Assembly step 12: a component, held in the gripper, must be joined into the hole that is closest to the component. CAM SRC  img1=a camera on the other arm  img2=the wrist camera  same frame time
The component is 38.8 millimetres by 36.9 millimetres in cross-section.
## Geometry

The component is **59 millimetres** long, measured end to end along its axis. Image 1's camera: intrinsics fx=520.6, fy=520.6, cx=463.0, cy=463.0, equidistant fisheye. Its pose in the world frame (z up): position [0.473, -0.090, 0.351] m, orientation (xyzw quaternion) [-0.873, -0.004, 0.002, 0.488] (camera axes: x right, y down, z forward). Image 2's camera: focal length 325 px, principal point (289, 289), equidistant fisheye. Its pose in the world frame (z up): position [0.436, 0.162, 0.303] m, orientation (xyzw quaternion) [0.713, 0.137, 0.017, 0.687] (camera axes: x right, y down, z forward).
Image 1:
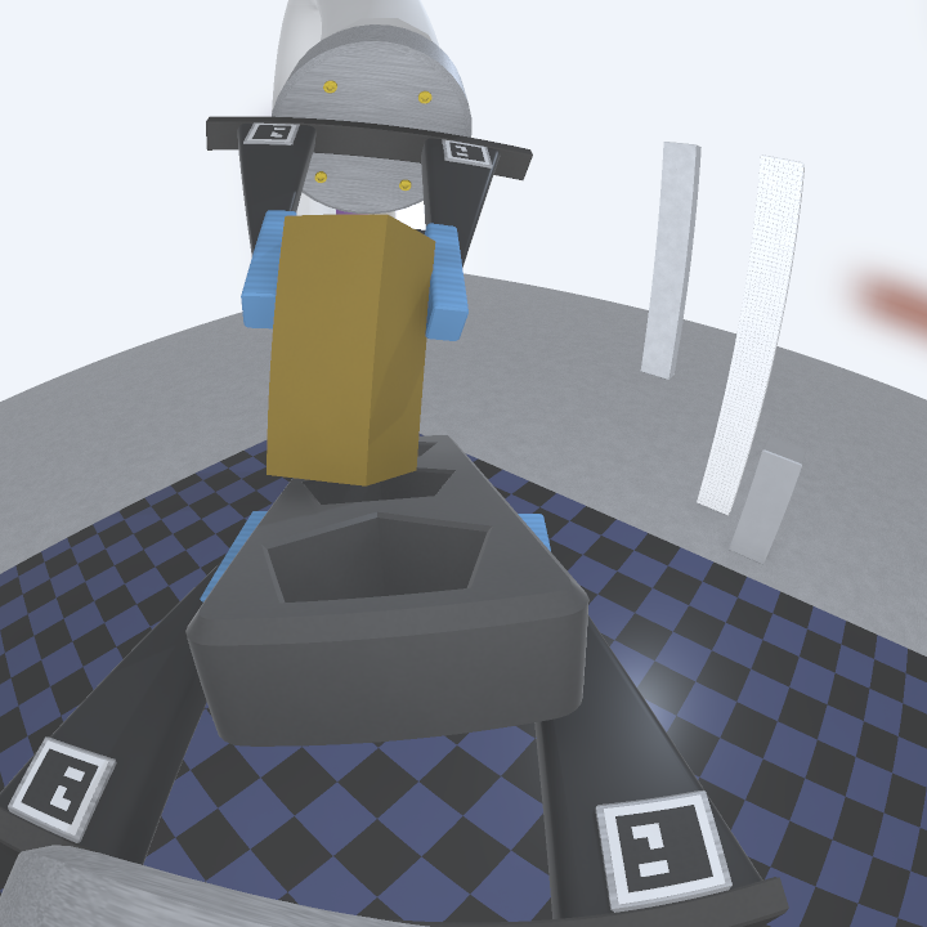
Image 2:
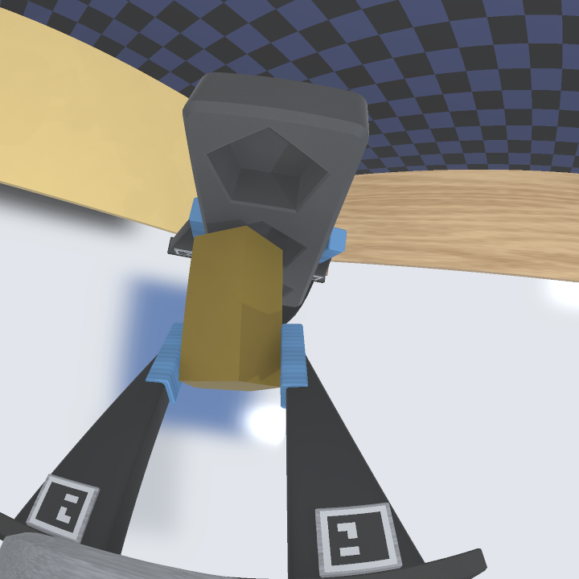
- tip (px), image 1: (337, 467)
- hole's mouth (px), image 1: (378, 482)
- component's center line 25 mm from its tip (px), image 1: (342, 367)
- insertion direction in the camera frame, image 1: [0.05, 0.98, 0.20]
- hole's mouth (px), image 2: (260, 247)
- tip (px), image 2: (236, 250)
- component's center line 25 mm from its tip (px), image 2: (232, 303)
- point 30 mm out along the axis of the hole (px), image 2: (248, 309)
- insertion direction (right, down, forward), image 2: [0.13, -0.91, 0.39]
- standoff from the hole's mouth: 4.2 mm
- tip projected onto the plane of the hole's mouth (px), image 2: (238, 242)
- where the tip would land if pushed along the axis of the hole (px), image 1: (338, 483)

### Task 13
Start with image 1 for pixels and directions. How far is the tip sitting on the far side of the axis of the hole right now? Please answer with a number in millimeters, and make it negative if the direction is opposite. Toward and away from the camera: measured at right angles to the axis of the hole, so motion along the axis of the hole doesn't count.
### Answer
2.7

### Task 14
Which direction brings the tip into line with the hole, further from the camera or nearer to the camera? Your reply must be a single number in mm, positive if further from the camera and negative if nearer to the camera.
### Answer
-2.7

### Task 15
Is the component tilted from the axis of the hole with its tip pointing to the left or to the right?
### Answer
left

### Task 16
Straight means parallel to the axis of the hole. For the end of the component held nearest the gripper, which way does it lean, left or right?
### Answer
right

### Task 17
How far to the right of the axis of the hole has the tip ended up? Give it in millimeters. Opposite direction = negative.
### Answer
-9.9

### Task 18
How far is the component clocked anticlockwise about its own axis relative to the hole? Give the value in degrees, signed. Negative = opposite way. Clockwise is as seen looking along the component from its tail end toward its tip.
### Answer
-13

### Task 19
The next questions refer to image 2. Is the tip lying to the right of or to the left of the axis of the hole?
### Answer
left

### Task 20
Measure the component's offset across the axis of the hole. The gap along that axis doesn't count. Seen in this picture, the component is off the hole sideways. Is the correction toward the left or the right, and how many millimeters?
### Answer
Toward the right, 10.3 mm
